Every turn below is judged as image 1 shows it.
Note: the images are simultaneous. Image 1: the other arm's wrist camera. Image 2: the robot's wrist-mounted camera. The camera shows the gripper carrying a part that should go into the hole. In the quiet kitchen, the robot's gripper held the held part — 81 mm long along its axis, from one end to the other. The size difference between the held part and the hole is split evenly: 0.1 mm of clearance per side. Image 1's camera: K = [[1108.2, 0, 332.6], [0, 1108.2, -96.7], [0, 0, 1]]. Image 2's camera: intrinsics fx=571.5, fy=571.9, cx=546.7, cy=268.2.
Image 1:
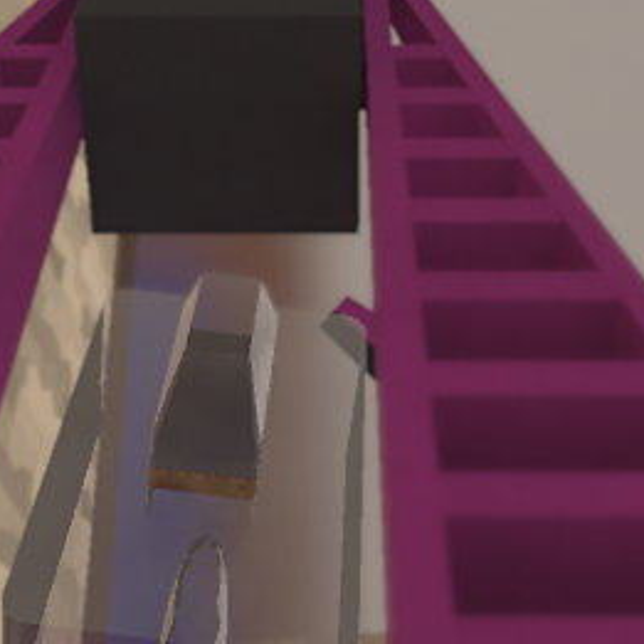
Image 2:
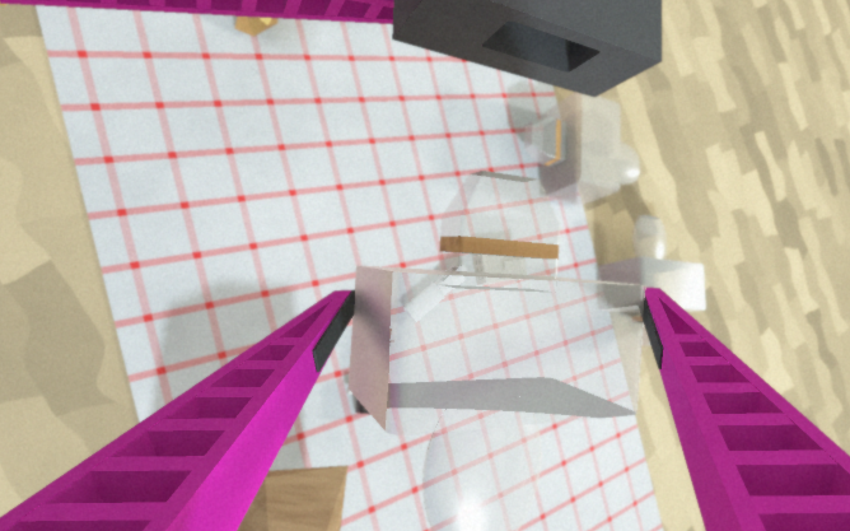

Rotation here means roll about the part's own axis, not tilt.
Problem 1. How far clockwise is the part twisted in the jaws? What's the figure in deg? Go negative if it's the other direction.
-29

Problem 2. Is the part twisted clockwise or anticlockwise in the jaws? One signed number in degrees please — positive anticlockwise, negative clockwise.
29

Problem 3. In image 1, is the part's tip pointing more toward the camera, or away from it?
Toward
